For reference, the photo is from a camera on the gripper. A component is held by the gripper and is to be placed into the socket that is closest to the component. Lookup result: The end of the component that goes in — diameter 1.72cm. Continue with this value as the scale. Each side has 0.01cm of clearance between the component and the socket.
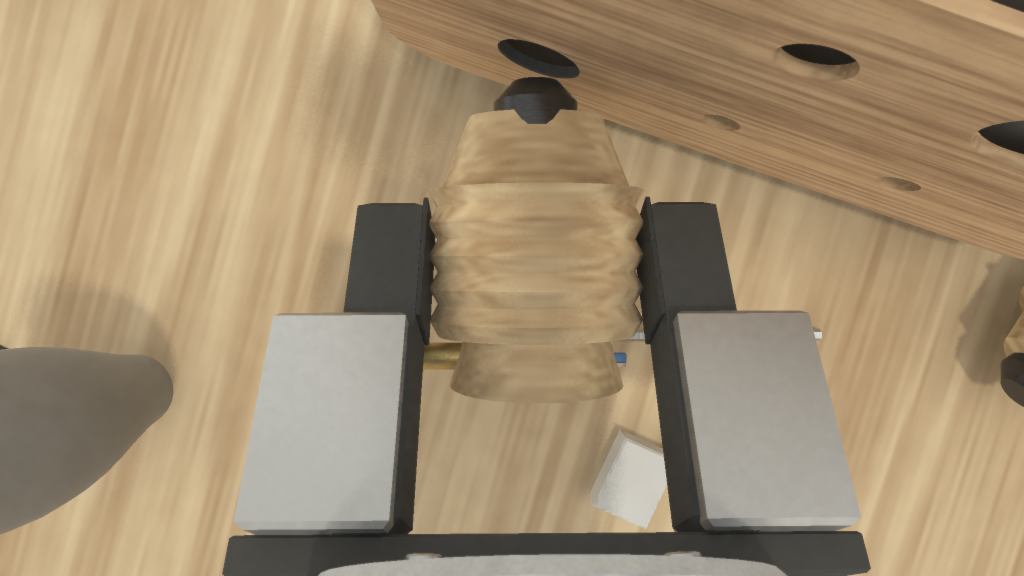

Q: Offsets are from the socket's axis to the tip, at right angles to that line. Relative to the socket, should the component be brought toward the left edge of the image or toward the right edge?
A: It should be brought toward the left edge.
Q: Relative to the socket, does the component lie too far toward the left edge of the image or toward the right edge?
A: It lies too far toward the right edge.
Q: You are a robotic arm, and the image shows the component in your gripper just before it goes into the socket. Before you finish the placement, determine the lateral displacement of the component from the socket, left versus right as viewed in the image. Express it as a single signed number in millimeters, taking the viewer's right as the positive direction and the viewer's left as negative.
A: +0.9 mm
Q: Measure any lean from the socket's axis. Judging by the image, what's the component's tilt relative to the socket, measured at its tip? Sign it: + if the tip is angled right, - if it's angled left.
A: -19°
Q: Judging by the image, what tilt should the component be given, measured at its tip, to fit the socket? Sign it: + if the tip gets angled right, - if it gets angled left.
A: 19°
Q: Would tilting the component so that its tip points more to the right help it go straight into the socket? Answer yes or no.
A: yes
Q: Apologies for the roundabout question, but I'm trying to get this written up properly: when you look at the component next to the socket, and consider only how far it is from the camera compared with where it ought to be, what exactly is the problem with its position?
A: It's too close to the camera
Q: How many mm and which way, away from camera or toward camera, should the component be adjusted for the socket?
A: 3.7 mm away from the camera.
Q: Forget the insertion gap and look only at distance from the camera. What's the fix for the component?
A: Move it away from the camera.
